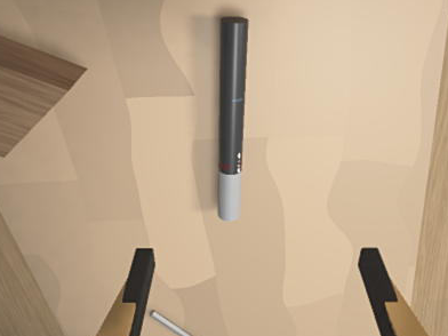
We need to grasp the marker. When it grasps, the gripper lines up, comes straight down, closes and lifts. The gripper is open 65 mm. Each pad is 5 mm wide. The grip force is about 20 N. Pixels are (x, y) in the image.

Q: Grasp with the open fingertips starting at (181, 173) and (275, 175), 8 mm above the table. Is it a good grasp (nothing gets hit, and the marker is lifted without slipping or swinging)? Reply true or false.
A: true
